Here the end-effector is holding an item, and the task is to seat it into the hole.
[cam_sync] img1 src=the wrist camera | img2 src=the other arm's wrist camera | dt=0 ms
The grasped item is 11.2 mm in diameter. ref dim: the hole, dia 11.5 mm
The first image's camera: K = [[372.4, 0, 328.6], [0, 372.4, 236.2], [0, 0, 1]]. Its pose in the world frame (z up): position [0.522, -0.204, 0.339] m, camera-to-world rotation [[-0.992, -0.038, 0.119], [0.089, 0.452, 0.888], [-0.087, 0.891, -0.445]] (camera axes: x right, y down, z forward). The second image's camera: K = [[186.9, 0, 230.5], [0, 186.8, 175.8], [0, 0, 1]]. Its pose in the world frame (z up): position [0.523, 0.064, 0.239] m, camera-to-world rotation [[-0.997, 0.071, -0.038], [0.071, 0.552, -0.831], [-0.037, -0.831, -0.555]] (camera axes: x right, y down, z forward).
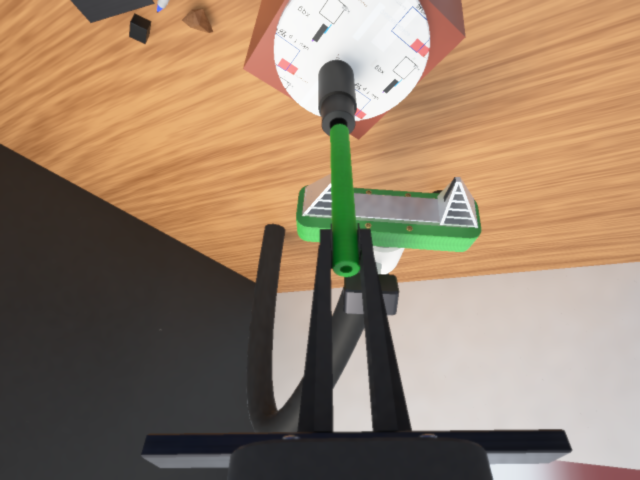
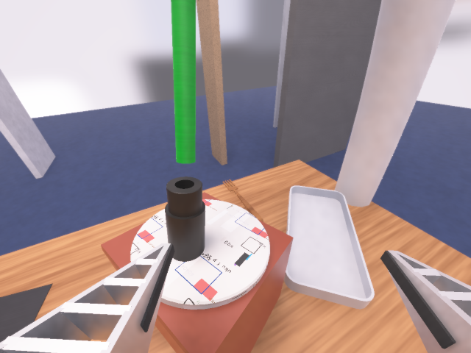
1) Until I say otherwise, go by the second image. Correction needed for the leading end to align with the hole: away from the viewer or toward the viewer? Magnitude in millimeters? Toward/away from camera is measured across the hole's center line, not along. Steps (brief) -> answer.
The second image: leading end at (185, 161), hole at (184, 184)
The first image: leading end at (339, 132), hole at (338, 124)
Let g be the gap along the axis, d the offset away from the second image's camera, and s the offset to the right in the second image
s ≈ 1.2 mm
In the second image it looks 13.6 mm out along the axis: 0.88 g + 0.47 d = 13.6
In the first image it looks 4.4 mm out along the axis: 0.63 g - 0.77 d - 0.14 s = 4.4
Solving: g = 13.0 mm, d = 4.7 mm
Answer: toward, 4.7 mm
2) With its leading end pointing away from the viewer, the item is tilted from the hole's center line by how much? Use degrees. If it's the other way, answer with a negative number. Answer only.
-7
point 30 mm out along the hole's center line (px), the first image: (340, 158)
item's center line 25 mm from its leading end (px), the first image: (340, 158)
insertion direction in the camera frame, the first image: [-0.02, -0.82, 0.57]
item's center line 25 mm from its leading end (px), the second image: (185, 117)
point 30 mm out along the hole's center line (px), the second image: (182, 134)
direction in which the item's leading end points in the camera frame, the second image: [-0.06, 0.95, 0.32]
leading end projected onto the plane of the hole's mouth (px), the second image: (186, 180)
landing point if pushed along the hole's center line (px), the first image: (338, 118)
